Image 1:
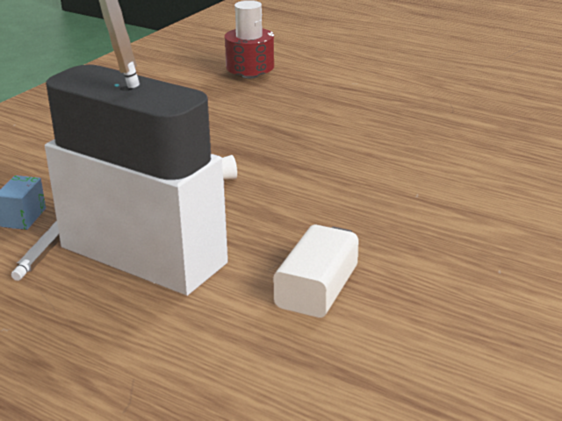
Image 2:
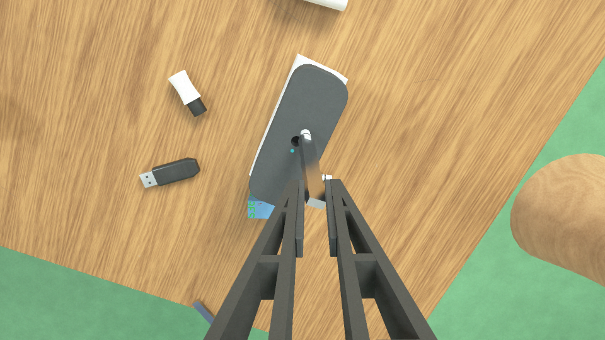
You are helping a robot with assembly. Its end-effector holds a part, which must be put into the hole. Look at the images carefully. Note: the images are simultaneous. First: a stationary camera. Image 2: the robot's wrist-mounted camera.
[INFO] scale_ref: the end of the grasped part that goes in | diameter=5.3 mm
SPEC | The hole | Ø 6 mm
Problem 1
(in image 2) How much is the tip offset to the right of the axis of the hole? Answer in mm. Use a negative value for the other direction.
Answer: 5
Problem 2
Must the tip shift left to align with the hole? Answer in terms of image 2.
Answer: yes
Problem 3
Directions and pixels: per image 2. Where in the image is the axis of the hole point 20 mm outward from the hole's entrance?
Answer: (296, 151)
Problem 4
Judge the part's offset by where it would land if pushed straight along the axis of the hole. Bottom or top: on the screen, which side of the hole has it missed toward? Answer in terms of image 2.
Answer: top
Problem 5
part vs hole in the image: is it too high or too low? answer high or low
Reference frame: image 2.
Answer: high
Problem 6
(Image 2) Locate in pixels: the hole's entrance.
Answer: (296, 141)
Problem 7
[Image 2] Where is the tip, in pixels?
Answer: (305, 133)
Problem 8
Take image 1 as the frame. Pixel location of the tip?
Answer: (133, 85)
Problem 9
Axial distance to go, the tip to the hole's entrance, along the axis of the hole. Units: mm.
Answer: 4 mm
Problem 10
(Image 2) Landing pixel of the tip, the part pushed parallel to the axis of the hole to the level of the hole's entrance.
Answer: (304, 132)
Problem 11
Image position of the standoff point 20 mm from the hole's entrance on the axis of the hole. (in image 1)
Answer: (121, 46)
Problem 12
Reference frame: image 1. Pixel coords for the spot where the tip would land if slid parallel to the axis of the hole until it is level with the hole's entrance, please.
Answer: (134, 92)
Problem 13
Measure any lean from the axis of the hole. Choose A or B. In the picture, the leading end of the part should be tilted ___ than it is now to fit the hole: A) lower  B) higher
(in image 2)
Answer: A
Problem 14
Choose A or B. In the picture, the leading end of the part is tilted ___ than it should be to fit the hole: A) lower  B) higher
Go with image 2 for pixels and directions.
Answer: B
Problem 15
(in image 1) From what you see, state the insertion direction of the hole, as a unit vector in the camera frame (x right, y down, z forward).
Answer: [0.01, 0.86, 0.51]
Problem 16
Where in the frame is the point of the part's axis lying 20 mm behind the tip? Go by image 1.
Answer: (121, 43)
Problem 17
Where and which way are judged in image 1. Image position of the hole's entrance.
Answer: (126, 88)
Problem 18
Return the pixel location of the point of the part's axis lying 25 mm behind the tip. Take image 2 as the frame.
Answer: (308, 154)
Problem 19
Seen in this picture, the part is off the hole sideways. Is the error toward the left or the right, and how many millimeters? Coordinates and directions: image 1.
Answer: Toward the right, 3 mm
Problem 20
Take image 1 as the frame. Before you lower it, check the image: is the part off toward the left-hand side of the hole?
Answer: No
